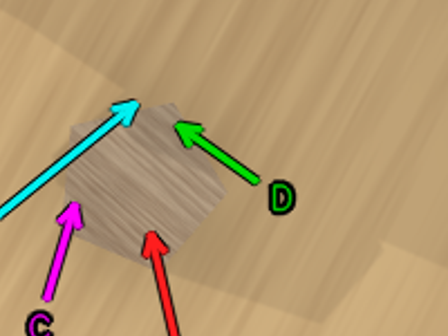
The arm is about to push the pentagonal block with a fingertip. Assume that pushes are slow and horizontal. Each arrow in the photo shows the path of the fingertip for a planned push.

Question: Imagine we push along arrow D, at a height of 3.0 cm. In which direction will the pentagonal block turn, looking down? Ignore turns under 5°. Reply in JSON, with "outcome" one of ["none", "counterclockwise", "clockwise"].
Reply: {"outcome": "counterclockwise"}
